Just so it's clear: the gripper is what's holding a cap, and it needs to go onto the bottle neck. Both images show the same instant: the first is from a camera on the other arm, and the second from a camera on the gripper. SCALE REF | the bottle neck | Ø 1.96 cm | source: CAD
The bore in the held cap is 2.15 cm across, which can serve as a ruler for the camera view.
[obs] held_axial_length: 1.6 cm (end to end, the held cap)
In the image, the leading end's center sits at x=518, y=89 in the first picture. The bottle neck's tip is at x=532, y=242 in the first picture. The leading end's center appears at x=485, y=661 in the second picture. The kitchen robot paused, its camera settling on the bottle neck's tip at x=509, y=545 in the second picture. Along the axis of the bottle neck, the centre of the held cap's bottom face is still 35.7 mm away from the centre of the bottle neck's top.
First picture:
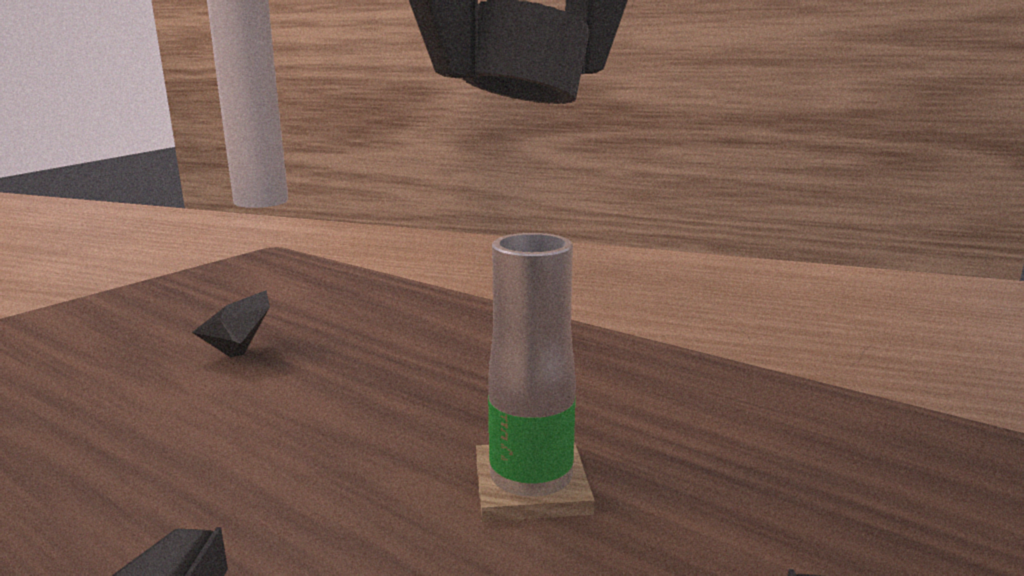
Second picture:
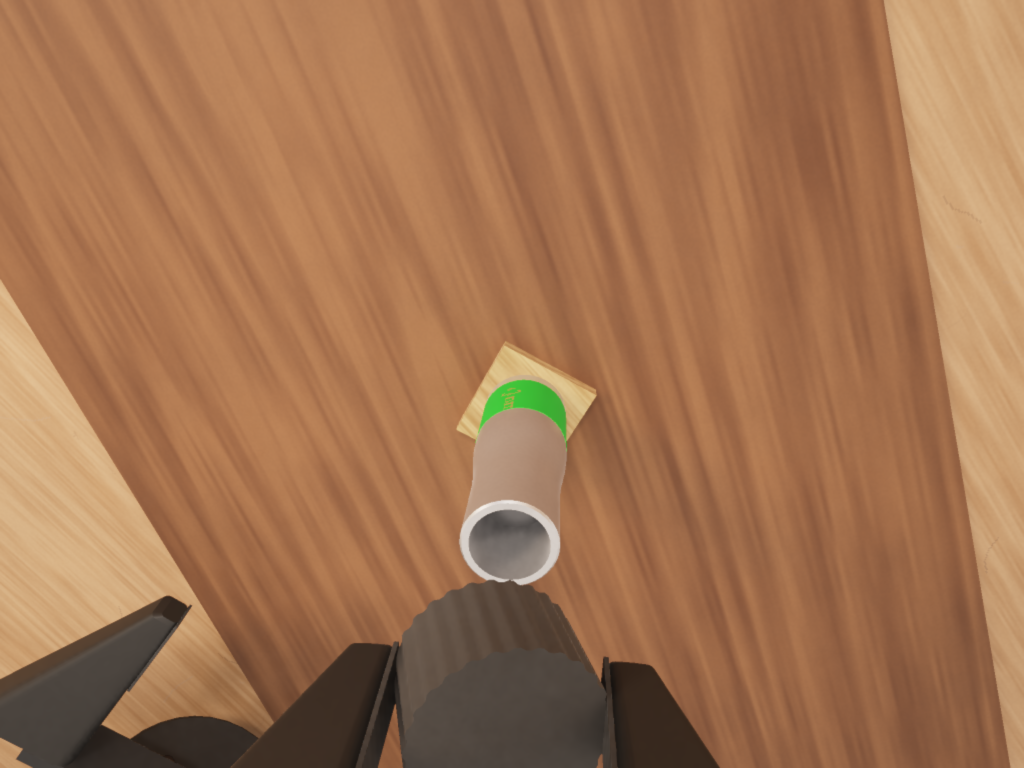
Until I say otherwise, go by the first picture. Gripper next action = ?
Swing the cap's back end 11° to the left and 14° toward the viewer, pivoting on its leading end. Move the cap 3 mm to the right and 3 mm toward the viewer. Then guide it straight on.
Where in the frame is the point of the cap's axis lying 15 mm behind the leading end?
x=531, y=22
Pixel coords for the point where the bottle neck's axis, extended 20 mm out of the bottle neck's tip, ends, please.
x=532, y=159
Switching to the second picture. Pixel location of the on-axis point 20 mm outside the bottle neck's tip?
x=501, y=613
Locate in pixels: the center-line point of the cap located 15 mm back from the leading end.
x=509, y=737
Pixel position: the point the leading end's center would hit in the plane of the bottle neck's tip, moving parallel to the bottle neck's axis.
x=504, y=526
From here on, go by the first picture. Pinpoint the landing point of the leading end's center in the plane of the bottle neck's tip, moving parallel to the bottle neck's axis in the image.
x=518, y=239
